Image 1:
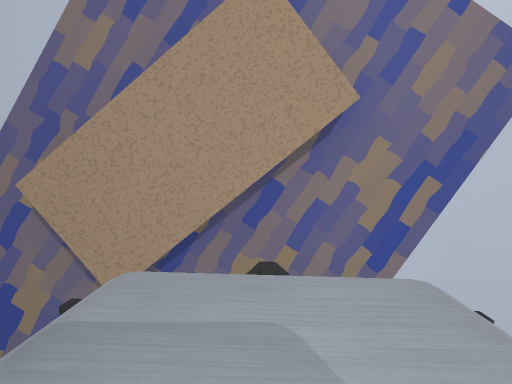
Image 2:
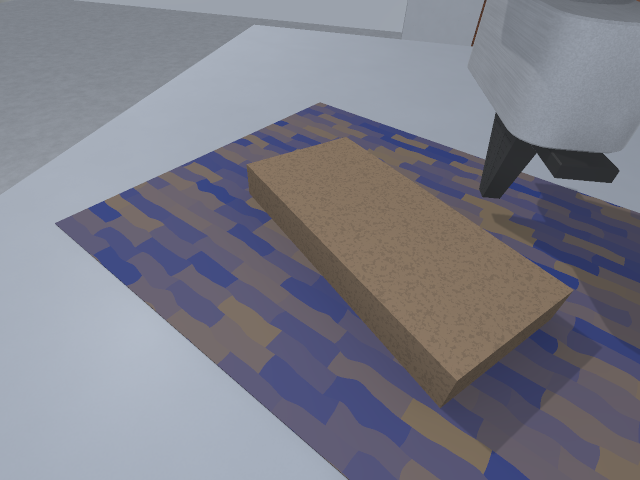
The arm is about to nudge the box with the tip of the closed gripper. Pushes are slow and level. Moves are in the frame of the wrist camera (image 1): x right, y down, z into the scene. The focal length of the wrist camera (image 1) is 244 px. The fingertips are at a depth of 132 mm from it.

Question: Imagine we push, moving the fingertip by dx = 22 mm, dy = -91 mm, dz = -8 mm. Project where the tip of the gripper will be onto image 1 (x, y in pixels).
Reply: (311, 96)

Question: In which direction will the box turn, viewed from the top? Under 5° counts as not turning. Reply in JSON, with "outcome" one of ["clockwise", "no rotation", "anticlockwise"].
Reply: {"outcome": "anticlockwise"}

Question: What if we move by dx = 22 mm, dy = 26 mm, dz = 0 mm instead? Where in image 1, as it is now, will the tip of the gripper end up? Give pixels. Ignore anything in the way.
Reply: (308, 319)

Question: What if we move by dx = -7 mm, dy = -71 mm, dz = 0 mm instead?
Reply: (255, 138)
